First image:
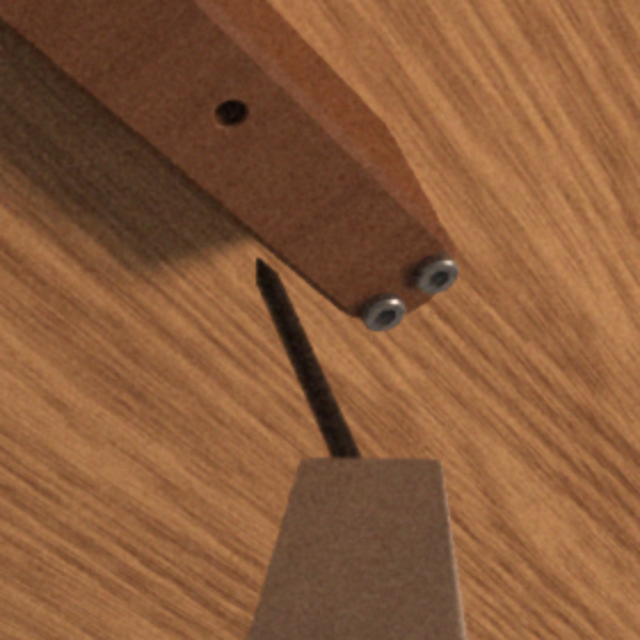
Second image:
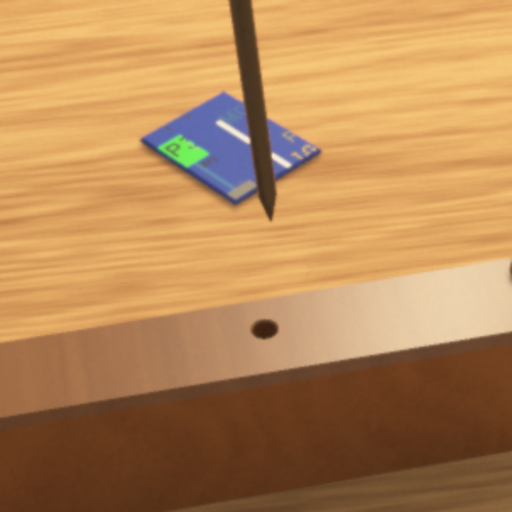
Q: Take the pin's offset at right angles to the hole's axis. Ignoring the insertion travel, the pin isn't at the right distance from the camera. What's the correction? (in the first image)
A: Bring it closer to the camera.
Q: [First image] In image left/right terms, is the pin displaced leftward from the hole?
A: Yes
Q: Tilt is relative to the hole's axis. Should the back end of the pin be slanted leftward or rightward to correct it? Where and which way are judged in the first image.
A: It should be slanted leftward.
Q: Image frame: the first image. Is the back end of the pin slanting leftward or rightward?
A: It slants rightward.
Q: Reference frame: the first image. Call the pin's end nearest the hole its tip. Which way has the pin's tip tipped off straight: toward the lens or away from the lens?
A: Away from the lens, by 6°.
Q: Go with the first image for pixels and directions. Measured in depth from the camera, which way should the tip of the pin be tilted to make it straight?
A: Toward the camera
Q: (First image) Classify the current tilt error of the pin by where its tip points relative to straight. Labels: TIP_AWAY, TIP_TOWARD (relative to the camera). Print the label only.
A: TIP_AWAY
